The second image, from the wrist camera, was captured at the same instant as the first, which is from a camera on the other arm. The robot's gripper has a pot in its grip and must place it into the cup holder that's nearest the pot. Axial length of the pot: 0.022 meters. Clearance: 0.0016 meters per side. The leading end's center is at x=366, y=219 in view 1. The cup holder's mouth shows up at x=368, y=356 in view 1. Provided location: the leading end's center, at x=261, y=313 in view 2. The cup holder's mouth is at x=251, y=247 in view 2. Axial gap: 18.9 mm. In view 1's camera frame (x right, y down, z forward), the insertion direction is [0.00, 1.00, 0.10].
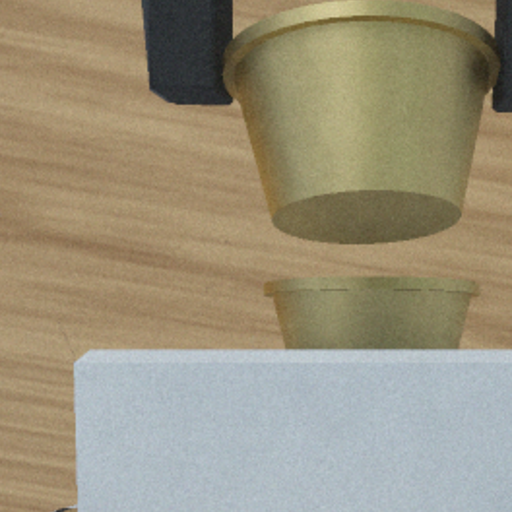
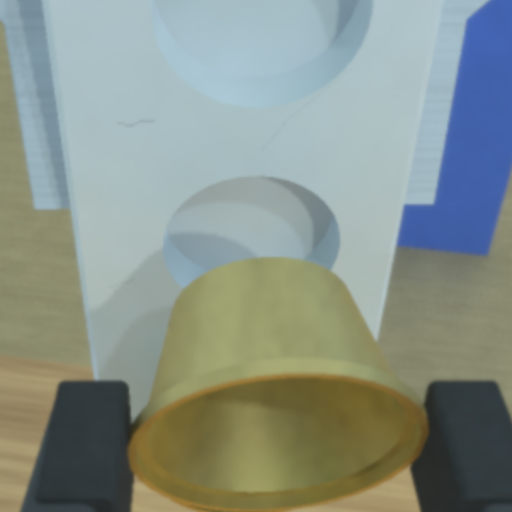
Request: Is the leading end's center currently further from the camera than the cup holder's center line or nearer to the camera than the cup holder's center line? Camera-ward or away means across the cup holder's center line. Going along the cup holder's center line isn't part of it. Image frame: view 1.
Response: nearer
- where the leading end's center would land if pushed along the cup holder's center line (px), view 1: x=367, y=356
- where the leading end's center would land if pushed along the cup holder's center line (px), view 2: x=253, y=230
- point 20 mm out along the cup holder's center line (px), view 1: x=368, y=215
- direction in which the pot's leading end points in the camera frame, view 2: [-0.06, -0.77, 0.64]

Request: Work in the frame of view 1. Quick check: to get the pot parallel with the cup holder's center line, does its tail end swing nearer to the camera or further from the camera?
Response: nearer
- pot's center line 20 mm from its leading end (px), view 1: x=361, y=78
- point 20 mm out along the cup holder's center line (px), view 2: x=259, y=336

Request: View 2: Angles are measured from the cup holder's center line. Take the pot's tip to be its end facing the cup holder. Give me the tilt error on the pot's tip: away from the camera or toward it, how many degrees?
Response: Toward the camera, 9°

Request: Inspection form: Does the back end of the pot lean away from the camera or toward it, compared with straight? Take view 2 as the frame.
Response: The back end leans 9° away from the camera.
